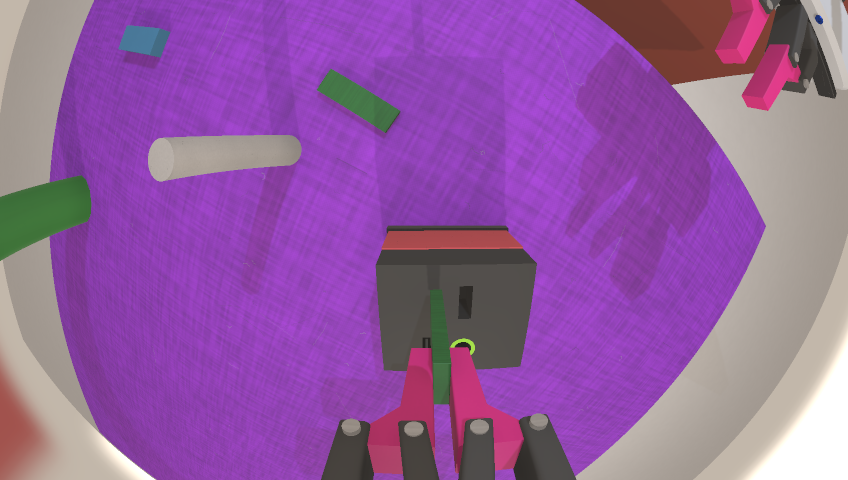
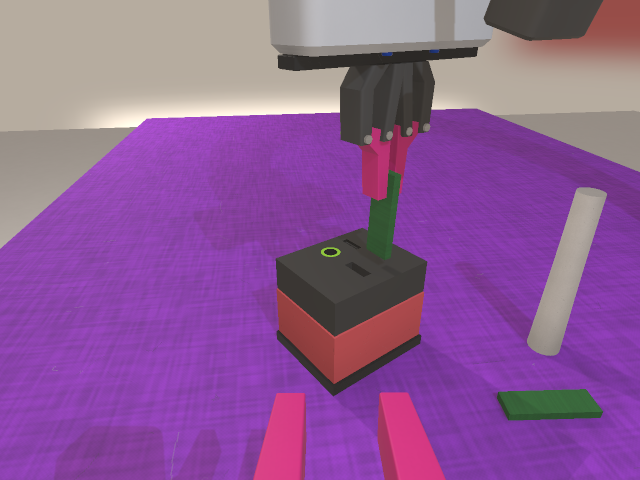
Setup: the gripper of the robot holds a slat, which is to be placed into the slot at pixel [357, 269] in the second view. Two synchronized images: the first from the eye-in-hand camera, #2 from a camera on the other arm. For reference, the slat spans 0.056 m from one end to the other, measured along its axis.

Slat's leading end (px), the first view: (435, 306)
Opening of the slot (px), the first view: (465, 302)
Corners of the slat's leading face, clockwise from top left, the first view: (430, 289), (441, 289), (441, 322), (430, 322)
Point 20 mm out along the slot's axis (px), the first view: (470, 324)
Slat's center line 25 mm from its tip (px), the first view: (437, 333)
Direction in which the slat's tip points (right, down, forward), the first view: [0.00, -0.24, 0.97]
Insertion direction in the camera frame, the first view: [0.00, -0.28, 0.96]
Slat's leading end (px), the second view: (378, 253)
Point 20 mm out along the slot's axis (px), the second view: (359, 241)
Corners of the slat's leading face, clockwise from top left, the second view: (366, 248), (372, 246), (390, 257), (384, 260)
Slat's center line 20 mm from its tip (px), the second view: (381, 226)
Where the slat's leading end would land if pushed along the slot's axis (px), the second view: (377, 263)
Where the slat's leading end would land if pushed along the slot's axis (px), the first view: (435, 298)

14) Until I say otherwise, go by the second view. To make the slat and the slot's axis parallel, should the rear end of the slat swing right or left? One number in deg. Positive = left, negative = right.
2

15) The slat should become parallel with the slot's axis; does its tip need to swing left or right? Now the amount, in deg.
Right, 2 degrees

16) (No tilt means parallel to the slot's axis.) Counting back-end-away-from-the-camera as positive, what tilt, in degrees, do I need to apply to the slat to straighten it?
2 degrees

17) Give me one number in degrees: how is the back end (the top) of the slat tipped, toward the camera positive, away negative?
+2°

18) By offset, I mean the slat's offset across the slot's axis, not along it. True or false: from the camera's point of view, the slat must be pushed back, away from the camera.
False

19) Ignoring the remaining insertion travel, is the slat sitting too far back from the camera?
Yes.

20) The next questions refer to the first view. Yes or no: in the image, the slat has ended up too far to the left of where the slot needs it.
Yes

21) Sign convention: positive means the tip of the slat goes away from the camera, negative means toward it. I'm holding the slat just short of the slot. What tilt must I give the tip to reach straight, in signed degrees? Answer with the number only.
-3

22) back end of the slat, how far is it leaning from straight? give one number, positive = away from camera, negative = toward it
-3°
